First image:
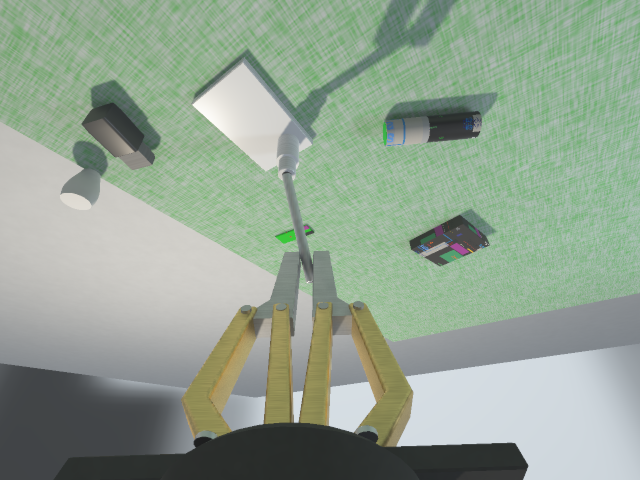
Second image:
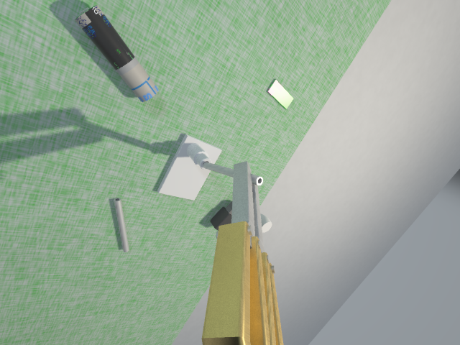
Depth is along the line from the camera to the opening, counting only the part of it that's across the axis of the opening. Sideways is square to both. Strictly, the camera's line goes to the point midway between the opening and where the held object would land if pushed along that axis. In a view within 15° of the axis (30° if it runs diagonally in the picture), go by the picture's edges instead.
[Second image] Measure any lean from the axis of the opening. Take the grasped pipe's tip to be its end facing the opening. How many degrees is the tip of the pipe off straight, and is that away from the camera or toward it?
10°, away from the camera

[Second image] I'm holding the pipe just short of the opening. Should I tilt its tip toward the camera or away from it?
Toward the camera.

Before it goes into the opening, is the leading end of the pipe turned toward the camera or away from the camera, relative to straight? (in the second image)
away

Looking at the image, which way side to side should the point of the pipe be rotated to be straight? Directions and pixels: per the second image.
Right
